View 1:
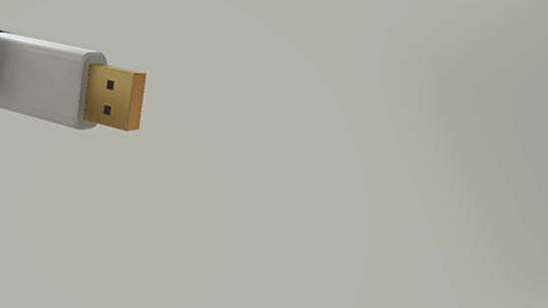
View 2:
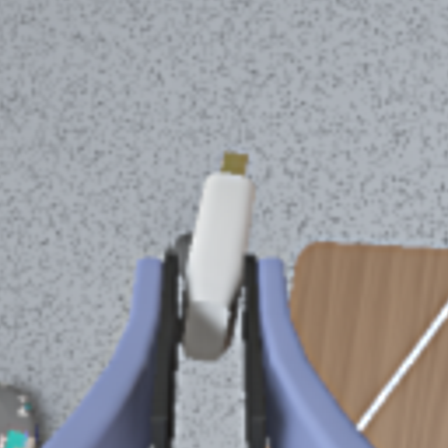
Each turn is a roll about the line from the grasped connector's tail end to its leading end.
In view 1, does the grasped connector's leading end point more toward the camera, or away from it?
toward
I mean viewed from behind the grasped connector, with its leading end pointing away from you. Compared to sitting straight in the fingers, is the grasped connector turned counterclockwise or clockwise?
clockwise
